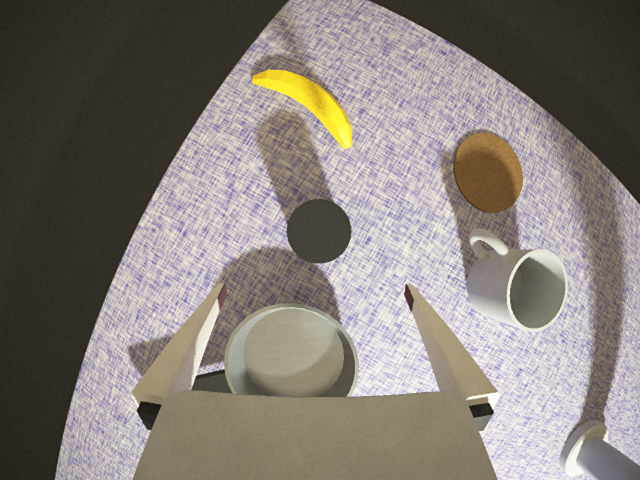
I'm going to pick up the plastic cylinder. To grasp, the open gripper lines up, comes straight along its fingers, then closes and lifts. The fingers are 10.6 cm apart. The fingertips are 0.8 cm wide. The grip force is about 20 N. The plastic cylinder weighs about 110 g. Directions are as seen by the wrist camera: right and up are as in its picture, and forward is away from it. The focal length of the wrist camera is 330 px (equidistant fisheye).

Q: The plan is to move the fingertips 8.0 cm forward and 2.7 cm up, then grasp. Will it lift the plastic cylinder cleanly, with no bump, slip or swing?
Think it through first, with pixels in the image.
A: Open fingertips: (252, 241) and (380, 242)
Their height above the table: 4.3 cm
Way in: clear.
The fingers overlap it by 3.0 cm from their tips.
Width at the pads: 4.6 cm
Once gripped, the pads press on it about 10° from head-on.
Weight: about 110 g
Center of mass: (318, 233)
The pads can hold that.
Answer: Yes.

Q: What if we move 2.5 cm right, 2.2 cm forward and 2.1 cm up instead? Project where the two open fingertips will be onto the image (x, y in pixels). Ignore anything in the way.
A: (272, 251) and (432, 252)

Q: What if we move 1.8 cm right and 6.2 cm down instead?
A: (260, 386) and (427, 382)

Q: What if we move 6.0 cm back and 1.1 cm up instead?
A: (186, 281) and (441, 283)

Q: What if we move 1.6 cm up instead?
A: (226, 261) and (405, 262)

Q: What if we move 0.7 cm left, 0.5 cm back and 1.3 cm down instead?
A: (213, 310) and (394, 312)

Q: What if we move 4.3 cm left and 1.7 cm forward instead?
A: (174, 282) and (332, 286)

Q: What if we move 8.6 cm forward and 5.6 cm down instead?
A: (256, 337) and (377, 337)

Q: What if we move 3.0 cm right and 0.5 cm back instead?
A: (275, 290) and (454, 288)
